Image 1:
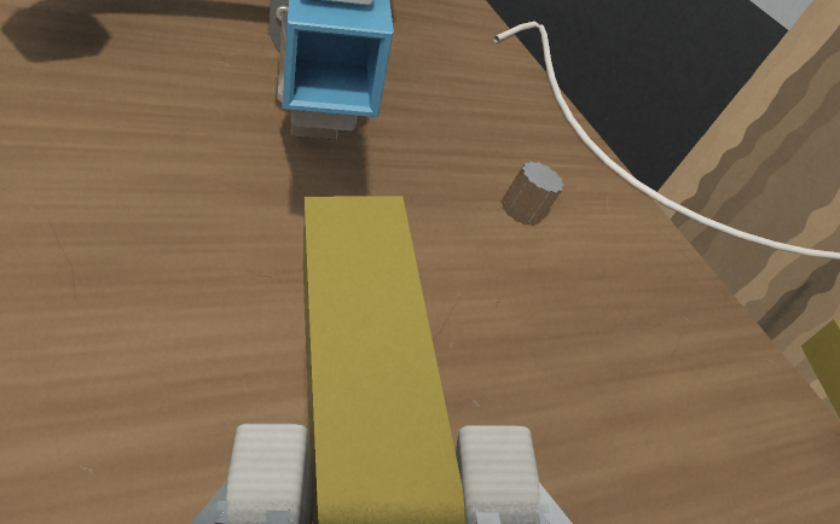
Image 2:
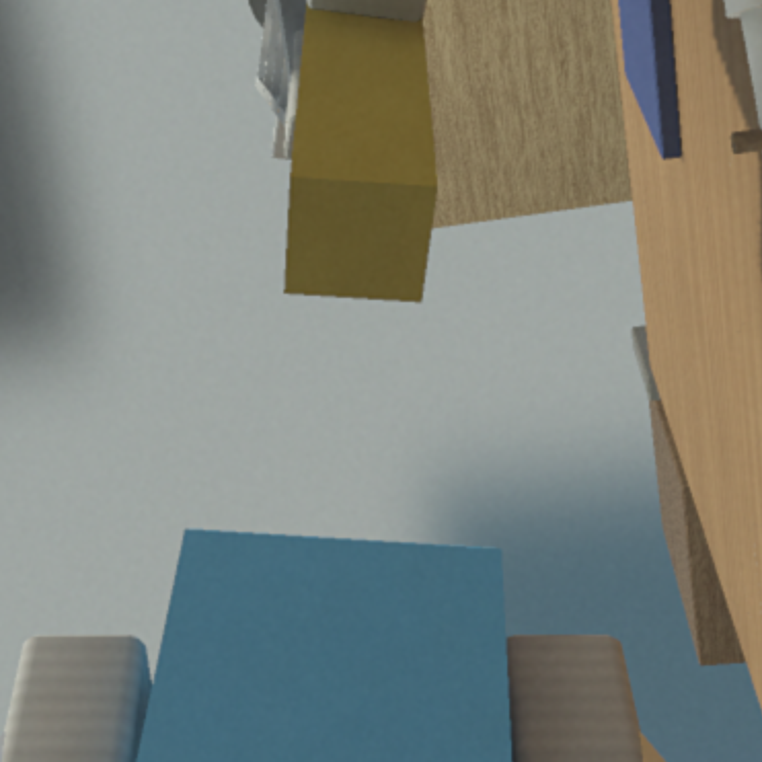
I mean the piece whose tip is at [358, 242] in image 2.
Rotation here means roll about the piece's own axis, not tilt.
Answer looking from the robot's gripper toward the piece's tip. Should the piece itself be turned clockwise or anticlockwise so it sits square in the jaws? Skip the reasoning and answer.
anticlockwise
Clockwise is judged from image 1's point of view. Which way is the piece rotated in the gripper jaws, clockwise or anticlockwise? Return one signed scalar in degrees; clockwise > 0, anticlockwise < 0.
4.9
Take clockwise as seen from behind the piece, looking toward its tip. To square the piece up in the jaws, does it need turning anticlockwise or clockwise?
anticlockwise
